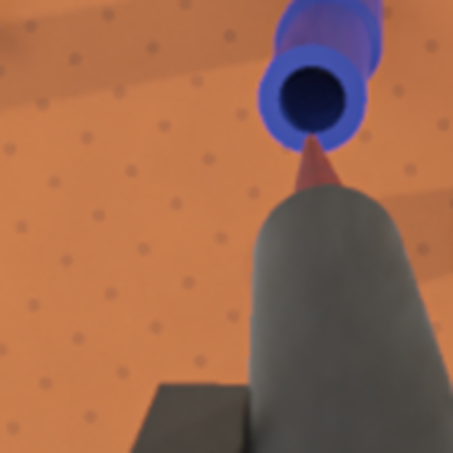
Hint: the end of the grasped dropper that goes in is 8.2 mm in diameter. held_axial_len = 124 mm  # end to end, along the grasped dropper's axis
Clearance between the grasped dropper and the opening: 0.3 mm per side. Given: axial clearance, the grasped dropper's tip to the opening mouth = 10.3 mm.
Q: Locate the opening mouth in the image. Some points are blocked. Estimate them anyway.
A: [312, 99]

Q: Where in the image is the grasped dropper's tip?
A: [311, 141]

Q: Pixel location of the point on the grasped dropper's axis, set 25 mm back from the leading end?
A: [318, 192]

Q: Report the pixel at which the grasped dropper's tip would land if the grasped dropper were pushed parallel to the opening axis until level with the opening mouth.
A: [315, 125]

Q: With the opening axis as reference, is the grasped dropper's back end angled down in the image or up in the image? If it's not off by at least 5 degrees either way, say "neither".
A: neither

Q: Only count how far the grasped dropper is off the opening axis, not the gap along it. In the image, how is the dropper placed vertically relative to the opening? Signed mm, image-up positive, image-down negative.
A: -3 mm

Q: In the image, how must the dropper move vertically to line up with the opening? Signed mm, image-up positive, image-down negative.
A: +3 mm

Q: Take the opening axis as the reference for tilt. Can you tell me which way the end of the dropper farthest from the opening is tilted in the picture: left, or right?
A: Right

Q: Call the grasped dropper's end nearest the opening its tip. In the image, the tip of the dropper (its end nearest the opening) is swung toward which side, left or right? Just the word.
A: left
